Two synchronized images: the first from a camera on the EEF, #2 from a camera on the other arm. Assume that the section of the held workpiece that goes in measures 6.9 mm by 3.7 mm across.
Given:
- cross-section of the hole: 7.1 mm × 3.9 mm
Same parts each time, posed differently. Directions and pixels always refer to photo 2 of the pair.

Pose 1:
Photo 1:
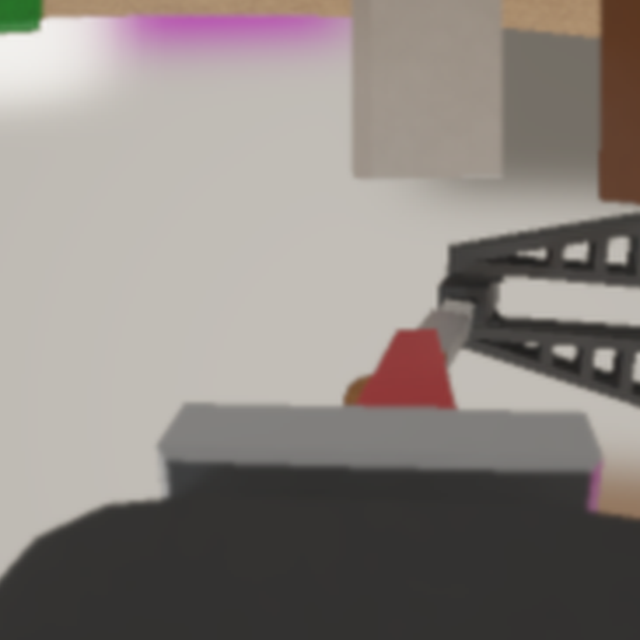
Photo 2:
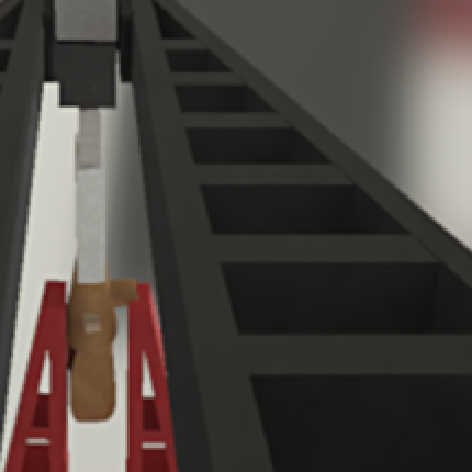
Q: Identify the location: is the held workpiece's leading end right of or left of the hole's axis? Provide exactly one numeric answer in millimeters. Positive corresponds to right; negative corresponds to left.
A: 0

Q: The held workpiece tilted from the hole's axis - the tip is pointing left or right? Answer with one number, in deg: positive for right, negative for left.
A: 0

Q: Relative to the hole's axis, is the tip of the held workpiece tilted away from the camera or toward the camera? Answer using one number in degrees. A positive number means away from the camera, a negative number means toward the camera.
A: 0

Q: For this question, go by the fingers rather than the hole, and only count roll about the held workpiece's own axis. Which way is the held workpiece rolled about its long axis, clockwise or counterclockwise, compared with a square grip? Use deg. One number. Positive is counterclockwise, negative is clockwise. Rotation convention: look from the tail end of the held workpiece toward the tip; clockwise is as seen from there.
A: -5
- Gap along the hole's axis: 2 mm

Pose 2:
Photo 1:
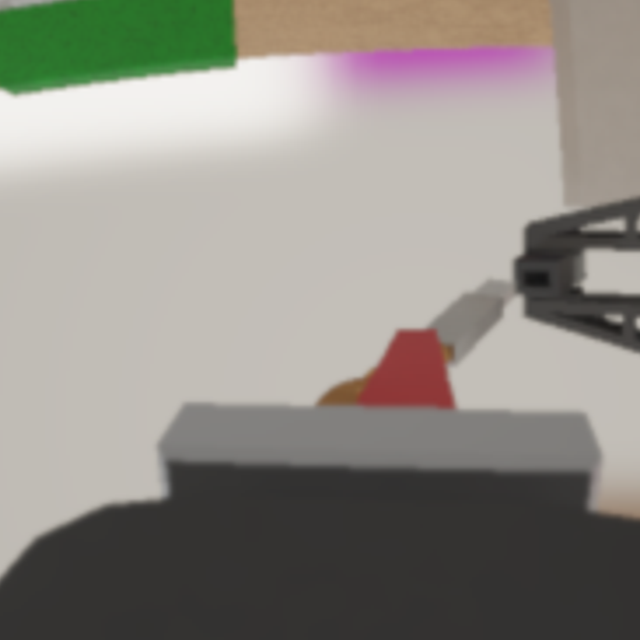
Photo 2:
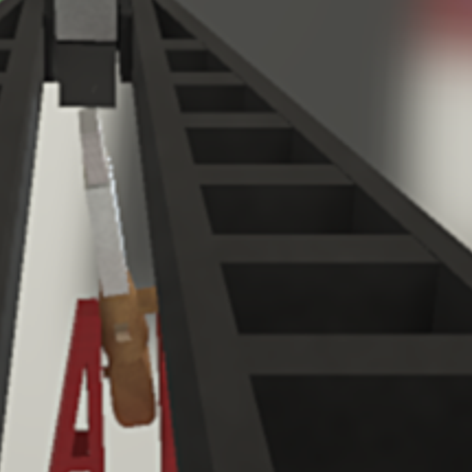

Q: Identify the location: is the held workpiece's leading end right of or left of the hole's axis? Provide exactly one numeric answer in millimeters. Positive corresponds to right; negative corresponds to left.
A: 0

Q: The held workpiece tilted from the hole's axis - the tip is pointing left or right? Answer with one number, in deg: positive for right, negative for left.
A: -7

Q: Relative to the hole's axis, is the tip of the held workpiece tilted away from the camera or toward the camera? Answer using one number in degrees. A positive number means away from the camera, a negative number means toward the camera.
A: 0

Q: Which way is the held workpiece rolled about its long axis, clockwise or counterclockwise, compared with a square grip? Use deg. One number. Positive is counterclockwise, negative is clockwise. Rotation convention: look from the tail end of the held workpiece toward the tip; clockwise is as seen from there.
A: 0
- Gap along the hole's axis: 11 mm

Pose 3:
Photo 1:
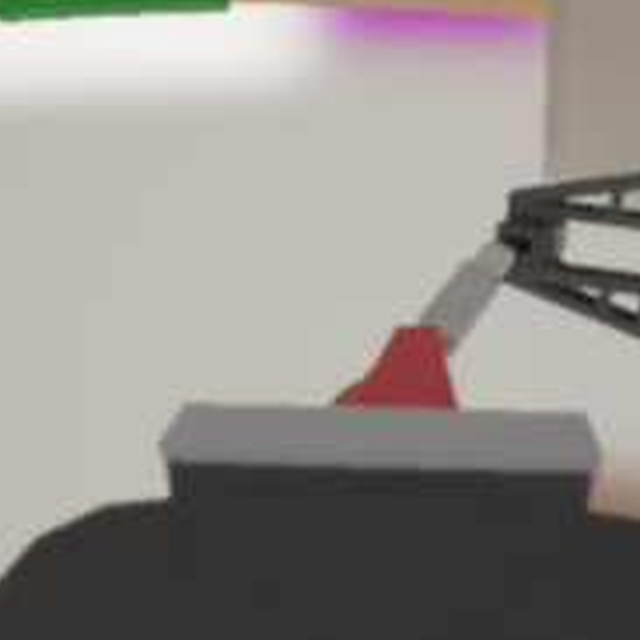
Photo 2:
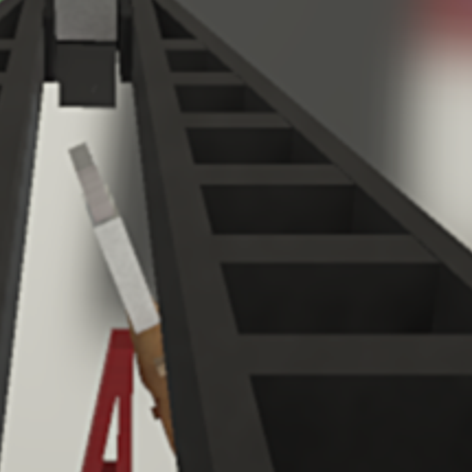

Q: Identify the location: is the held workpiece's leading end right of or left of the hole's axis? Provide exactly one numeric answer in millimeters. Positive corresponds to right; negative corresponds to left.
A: -1

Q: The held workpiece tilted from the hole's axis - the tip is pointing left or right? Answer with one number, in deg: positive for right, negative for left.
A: -17

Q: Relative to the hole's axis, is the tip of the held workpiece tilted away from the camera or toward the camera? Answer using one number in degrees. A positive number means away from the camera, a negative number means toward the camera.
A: 2

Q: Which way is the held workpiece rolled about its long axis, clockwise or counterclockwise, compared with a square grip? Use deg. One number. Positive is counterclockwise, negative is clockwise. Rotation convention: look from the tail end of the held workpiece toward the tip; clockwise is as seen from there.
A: -17
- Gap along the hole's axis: 15 mm

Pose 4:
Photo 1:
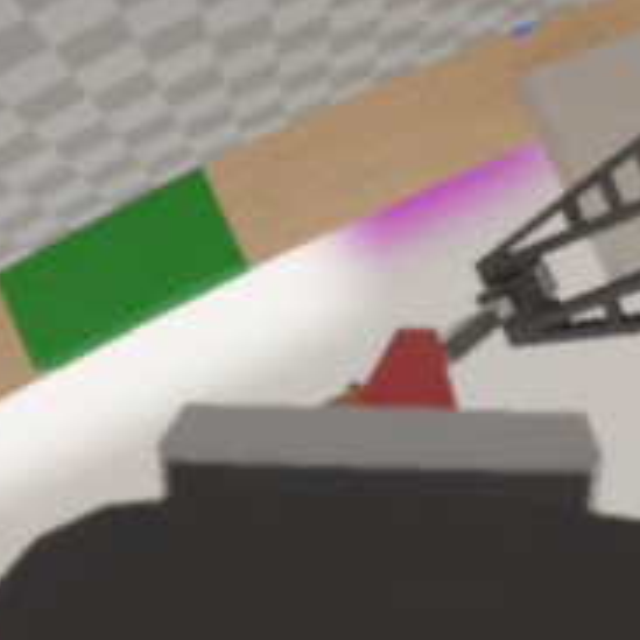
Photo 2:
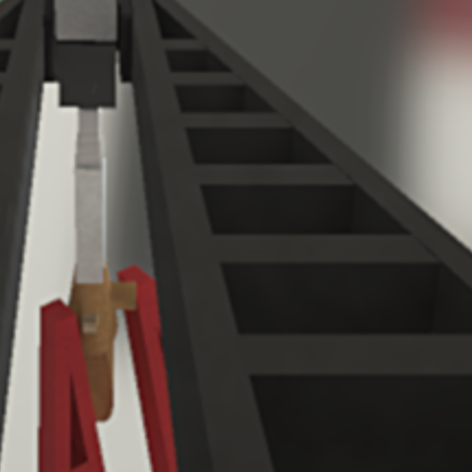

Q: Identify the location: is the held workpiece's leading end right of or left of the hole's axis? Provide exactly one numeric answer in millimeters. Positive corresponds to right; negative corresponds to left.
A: 0

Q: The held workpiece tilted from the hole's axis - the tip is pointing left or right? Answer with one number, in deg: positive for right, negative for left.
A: 0

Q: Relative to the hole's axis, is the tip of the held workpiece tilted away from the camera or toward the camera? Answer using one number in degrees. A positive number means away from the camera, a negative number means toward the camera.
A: 0

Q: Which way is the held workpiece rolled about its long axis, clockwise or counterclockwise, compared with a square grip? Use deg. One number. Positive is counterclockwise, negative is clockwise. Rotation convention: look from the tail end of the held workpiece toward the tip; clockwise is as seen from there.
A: 30
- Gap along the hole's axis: 3 mm

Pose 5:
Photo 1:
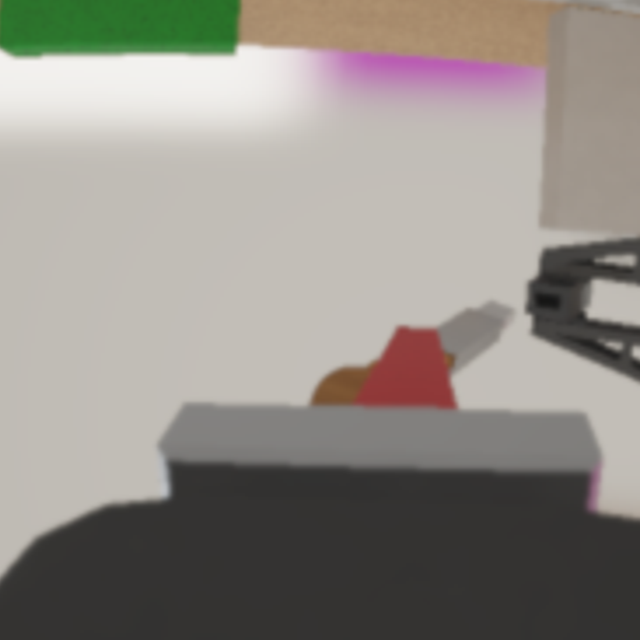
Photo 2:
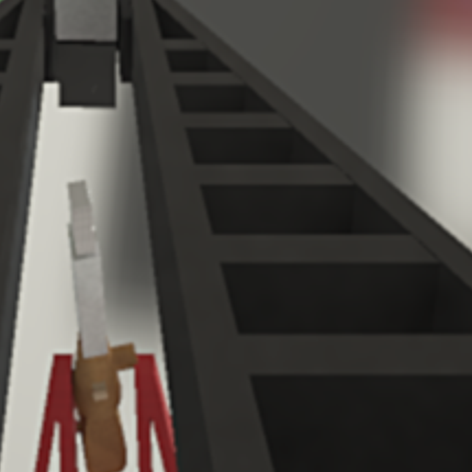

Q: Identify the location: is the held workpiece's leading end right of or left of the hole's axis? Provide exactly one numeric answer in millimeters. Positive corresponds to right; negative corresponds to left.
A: -2

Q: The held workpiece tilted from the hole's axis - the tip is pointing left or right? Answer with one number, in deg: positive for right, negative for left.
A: -3

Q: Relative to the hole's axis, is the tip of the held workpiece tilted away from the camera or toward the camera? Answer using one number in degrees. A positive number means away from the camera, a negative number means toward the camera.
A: 0

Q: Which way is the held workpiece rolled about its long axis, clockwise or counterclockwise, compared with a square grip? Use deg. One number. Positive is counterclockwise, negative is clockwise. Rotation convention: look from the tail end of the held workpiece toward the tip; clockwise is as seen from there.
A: -12
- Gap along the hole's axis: 27 mm

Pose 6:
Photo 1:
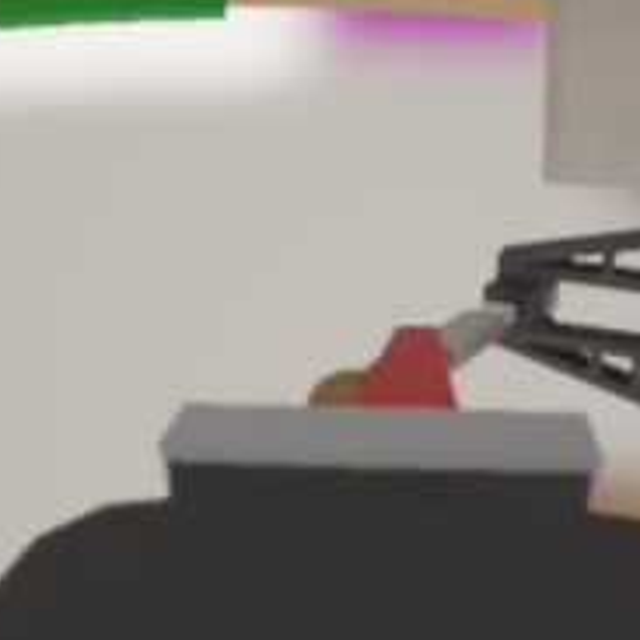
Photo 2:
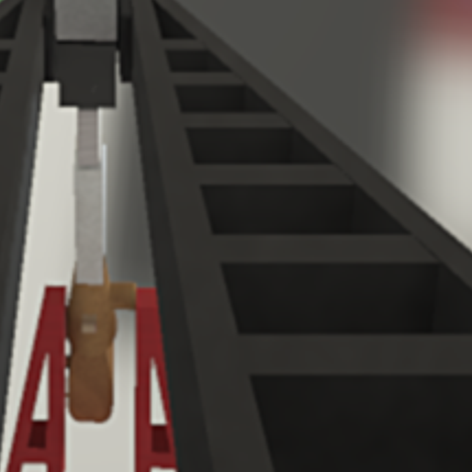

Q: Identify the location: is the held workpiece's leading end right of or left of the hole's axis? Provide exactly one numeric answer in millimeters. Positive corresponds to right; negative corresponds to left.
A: 0

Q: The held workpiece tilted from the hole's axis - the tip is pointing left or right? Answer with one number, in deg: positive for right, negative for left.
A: 0

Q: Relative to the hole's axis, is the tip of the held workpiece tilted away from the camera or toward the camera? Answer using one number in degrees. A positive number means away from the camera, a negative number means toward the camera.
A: 0

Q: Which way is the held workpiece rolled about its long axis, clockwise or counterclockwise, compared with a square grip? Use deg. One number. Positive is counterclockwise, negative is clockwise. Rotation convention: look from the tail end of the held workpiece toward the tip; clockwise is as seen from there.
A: 0
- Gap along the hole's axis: 3 mm
